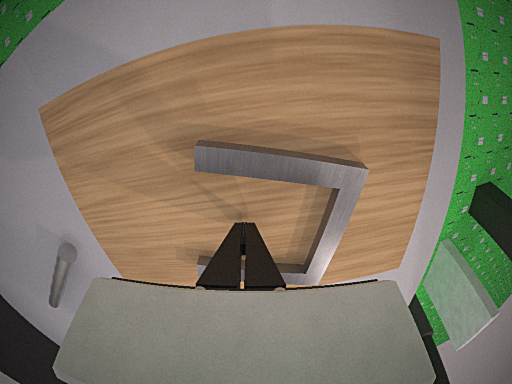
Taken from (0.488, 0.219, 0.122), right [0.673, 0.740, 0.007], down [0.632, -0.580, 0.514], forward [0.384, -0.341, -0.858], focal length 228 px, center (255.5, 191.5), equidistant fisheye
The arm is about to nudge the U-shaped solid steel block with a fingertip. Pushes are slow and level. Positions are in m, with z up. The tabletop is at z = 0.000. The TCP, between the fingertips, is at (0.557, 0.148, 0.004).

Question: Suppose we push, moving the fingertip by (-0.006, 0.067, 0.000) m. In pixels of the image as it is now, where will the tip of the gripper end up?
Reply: (321, 160)

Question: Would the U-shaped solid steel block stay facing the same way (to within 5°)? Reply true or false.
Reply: false

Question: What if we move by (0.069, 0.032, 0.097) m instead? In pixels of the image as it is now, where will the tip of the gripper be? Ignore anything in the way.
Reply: (373, 374)

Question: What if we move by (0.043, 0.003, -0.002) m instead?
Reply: (286, 254)

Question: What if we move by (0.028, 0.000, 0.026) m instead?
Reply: (273, 277)

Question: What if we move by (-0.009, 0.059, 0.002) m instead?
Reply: (308, 166)

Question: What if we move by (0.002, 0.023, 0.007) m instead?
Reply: (273, 217)

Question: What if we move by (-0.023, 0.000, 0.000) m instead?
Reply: (219, 207)
